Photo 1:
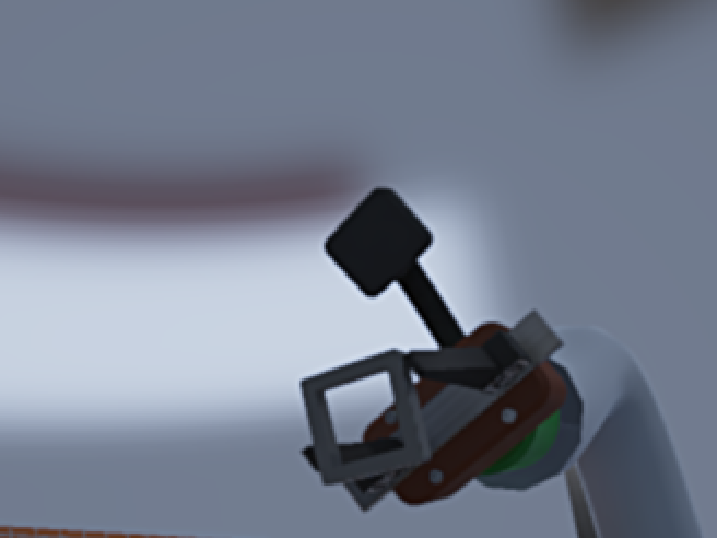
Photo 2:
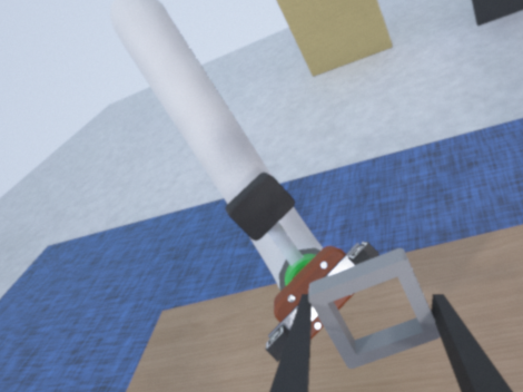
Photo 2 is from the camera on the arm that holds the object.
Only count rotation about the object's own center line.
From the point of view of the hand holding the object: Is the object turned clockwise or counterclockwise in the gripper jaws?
Counterclockwise

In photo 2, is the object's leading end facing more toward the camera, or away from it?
Away

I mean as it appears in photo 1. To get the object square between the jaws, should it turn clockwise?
No
